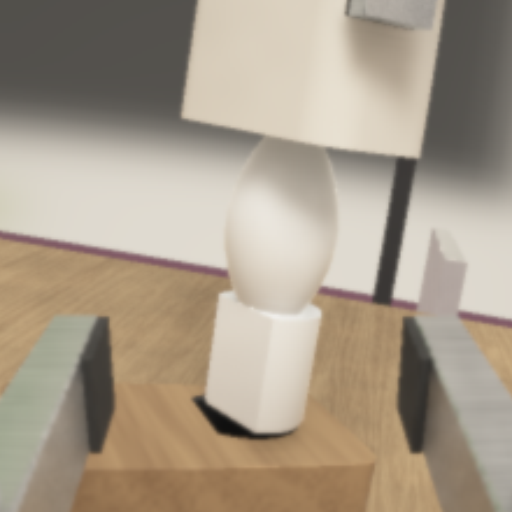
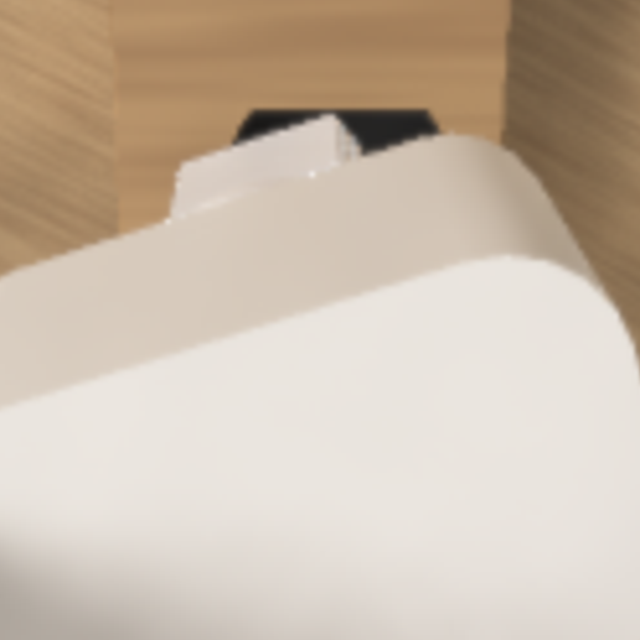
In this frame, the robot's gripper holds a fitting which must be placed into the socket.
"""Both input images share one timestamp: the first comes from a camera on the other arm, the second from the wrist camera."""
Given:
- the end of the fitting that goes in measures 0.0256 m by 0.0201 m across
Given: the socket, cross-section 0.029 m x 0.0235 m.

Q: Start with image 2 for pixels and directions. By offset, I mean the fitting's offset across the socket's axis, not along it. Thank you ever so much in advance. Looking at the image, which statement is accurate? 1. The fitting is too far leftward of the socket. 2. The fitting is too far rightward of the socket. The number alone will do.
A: 1
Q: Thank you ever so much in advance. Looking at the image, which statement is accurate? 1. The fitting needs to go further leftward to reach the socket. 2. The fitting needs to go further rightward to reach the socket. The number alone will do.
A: 2
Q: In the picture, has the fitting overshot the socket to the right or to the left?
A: It has overshot to the left.
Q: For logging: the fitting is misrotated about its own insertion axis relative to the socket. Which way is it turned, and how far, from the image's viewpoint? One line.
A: counterclockwise 18 degrees
